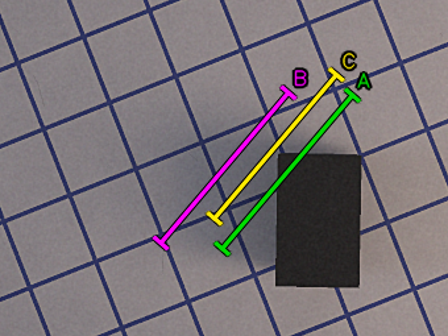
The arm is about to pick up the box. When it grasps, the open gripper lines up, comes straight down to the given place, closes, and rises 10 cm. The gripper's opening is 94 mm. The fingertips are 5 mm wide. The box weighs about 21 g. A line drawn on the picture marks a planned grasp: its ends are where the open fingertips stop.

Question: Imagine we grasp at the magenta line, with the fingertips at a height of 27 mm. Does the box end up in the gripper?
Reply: No.
